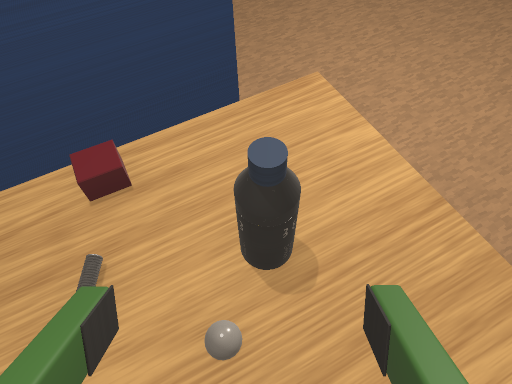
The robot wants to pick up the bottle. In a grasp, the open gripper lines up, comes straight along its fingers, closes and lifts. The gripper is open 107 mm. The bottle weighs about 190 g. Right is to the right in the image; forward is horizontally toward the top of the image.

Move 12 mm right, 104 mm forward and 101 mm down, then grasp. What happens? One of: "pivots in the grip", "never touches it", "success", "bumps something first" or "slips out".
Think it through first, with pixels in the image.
Open fingertips: [198, 217] and [330, 216]
Their height above the table: 80 mm
Way in: clear.
The fingers overlap it by 24 mm from their tips.
Width at the pads: 50 mm
Once gripped, the pads press on it about 15° from head-on.
Weight: about 190 g
Center of mass: [266, 214]
The pads can hold that.
Answer: success

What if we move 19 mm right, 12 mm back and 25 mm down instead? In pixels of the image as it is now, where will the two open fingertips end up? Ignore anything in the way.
[167, 348] and [396, 347]

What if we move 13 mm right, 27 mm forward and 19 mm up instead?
[145, 230] and [395, 228]

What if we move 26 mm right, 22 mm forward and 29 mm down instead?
[192, 282] and [394, 281]

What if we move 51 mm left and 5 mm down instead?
[7, 311] and [247, 310]
